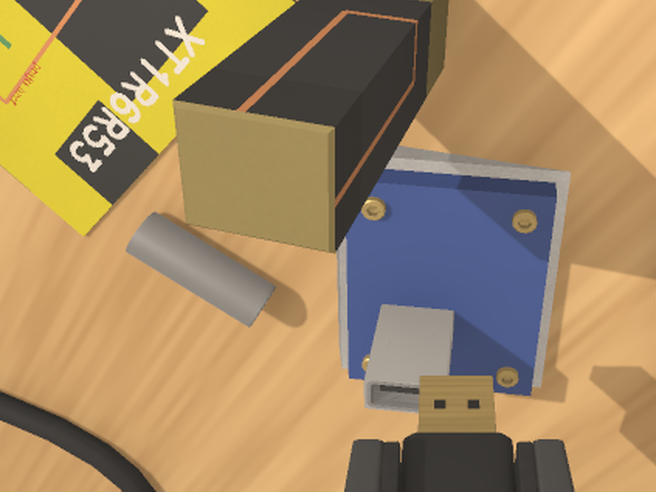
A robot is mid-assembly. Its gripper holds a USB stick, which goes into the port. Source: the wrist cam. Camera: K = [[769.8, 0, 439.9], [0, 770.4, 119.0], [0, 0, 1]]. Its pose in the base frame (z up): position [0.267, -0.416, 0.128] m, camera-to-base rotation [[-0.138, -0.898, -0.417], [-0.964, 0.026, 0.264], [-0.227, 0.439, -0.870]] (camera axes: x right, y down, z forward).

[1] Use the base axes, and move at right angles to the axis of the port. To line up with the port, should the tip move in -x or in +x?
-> -x

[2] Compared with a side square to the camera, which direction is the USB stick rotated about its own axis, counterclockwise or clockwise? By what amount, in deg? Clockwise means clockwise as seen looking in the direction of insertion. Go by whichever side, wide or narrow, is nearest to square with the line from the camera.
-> Clockwise, 1.4°

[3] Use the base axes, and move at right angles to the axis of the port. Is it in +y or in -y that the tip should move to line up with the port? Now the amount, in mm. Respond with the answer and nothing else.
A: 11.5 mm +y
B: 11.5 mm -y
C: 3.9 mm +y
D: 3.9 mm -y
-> A

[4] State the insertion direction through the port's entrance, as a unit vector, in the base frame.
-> [0.03, 0.14, -0.99]

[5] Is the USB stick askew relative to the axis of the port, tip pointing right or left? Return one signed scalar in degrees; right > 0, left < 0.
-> -5.5

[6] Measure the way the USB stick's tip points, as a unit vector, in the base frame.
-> [0.15, 0.21, -0.97]

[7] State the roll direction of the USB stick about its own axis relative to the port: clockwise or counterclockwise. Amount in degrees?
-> Counterclockwise, 2.1°

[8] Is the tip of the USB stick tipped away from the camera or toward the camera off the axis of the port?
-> Toward

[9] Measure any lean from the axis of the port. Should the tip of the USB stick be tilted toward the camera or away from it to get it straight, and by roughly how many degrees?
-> Away from the camera, 6.0°

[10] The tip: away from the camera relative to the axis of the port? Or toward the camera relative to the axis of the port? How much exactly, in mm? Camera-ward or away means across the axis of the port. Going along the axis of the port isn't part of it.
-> Toward, 13.6 mm

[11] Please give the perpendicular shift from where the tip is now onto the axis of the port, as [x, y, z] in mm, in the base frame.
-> [-11.2, 11.5, 1.3]
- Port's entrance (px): x=404, y=397
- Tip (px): x=456, y=383
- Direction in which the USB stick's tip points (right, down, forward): [0.00, -0.55, 0.83]
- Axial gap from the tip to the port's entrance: 8.0 mm
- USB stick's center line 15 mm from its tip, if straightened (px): x=449, y=459
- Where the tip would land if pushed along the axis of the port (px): x=459, y=348
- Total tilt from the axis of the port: 8.1°
